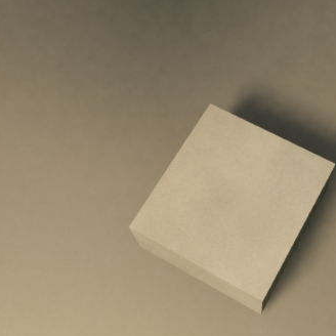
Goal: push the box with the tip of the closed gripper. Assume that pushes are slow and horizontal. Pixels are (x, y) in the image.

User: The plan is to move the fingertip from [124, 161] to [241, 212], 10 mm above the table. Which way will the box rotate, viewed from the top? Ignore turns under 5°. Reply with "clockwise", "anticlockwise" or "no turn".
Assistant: no turn
